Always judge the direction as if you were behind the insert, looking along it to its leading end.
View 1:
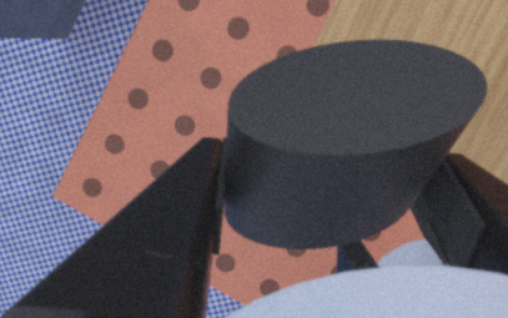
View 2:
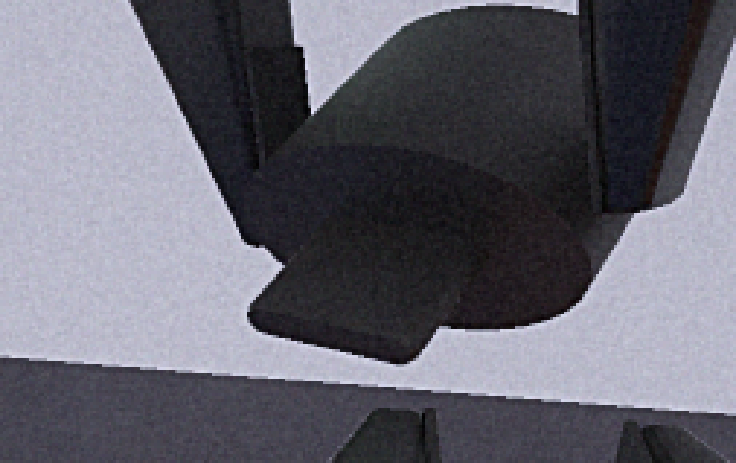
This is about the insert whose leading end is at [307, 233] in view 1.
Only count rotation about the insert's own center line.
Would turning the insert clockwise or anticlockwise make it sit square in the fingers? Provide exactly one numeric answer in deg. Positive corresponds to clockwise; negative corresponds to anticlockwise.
16
